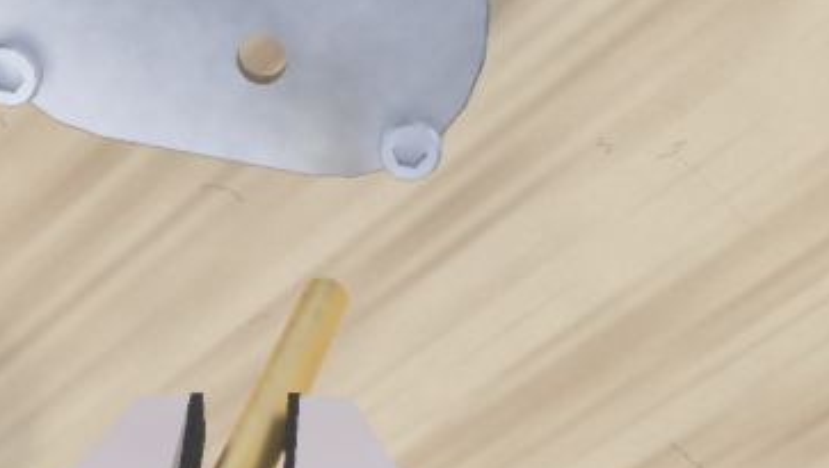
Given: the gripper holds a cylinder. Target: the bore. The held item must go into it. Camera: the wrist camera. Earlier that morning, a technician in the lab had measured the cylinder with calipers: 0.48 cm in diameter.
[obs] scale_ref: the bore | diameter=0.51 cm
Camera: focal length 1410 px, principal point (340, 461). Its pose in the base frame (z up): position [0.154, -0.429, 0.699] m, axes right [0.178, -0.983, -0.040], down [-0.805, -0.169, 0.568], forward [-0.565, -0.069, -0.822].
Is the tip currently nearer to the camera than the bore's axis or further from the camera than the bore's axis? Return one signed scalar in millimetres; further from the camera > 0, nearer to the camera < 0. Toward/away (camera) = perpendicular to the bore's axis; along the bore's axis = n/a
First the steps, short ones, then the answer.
Tip at (325, 298), bore at (261, 59)
Gap along the axis ≈ 10.2 mm
Pushed straight in, it lands at (329, 253)
Its miss has a component of 178.3 px further from the camera
Scale that way ≈ 9.12 px/mm
Offset = 178.3 / 9.12 = 19.6 mm
=> 19.6
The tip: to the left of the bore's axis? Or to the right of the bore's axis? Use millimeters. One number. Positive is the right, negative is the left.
10.1
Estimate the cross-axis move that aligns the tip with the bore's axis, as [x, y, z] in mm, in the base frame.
[19.5, 10.3, 0.0]
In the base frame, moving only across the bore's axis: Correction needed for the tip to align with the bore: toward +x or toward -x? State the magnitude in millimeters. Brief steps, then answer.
Move to the right ≈ -10.1 mm, along [0.01, -1.00, 0.00]
Move further from the camera ≈ -19.6 mm, along [-1.00, -0.01, 0.00]
x: -10.1 × 0.01 + -19.6 × -1.0 = 19.5 mm
=> +x, 19.5 mm
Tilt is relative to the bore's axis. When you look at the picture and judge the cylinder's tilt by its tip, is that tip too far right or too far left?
The tip is too far right.
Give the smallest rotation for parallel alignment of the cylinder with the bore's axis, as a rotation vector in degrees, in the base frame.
[10, 1, 0]
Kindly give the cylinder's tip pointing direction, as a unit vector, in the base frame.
[0.02, -0.17, -0.99]
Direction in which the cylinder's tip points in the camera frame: [0.21, -0.55, 0.81]
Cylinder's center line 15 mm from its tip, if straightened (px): (317, 375)
